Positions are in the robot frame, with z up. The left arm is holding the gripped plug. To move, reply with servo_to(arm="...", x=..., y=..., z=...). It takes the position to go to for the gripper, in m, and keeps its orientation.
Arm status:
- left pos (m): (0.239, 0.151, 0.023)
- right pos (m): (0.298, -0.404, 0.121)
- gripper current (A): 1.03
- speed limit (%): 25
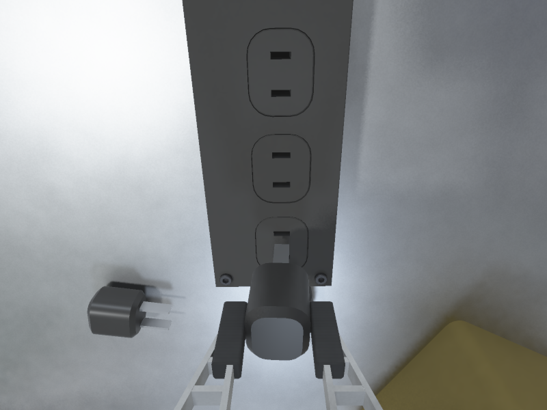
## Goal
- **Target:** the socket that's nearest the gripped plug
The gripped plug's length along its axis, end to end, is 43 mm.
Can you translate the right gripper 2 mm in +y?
servo_to(arm="right", x=0.298, y=-0.402, z=0.121)
